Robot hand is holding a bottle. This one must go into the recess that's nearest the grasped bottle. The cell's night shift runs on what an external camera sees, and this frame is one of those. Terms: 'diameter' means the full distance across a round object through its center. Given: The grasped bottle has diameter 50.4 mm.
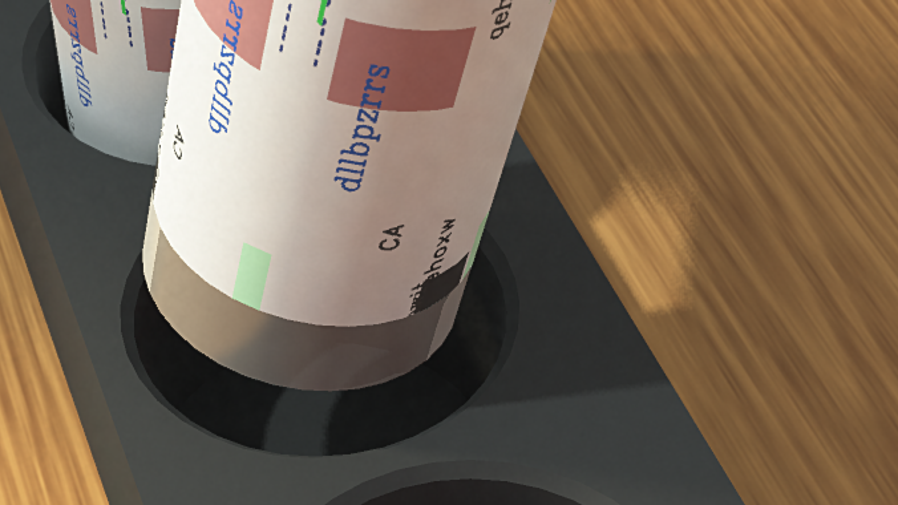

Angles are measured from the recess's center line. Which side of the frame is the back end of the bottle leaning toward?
Right
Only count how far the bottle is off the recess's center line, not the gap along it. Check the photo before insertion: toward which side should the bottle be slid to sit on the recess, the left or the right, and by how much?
The right, 2.9 mm
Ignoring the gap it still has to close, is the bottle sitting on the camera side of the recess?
Yes
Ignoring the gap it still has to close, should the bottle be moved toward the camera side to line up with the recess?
No
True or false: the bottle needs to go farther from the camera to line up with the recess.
True
